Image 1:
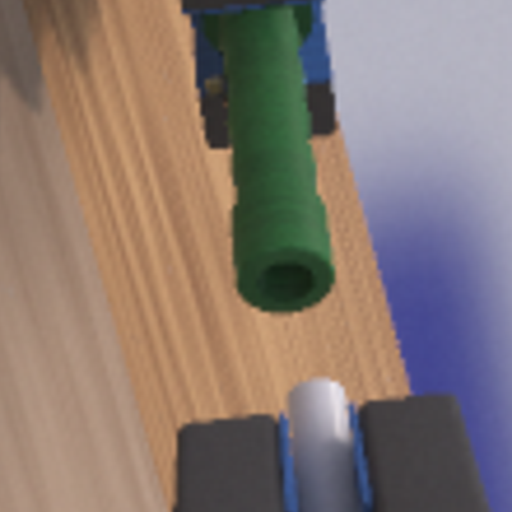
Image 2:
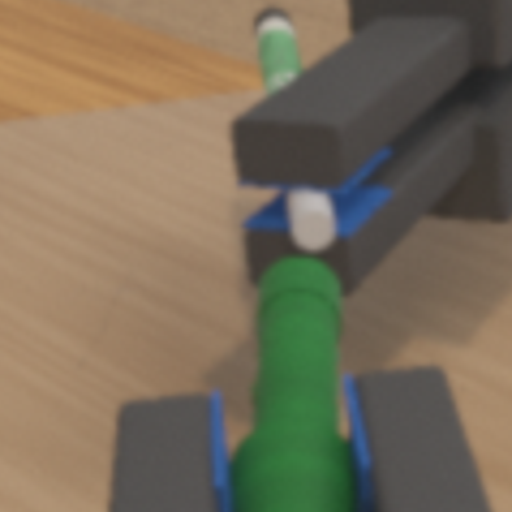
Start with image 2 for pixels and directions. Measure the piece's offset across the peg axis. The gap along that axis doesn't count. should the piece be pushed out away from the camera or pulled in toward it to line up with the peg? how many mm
pulled in toward the camera, 1.4 mm
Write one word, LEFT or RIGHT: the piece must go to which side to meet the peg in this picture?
RIGHT
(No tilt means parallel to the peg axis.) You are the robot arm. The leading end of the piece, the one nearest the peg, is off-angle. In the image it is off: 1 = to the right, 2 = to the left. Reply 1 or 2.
1
